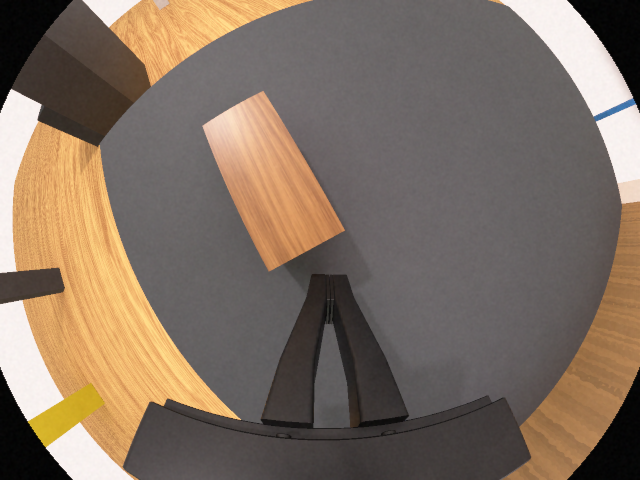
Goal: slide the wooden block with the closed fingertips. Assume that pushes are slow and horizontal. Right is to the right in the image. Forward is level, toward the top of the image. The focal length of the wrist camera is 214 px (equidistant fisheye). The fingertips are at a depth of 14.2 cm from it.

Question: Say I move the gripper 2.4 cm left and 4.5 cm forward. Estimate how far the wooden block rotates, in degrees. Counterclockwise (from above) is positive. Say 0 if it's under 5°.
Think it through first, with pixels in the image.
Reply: The push goes from (328, 286) to (292, 219).
In the image, it goes mostly up.
The center of mass is at (270, 179).
The push's line passes through the center of mass.
Pushing up, through the center of mass, slides it with almost no turn.
Answer: 0
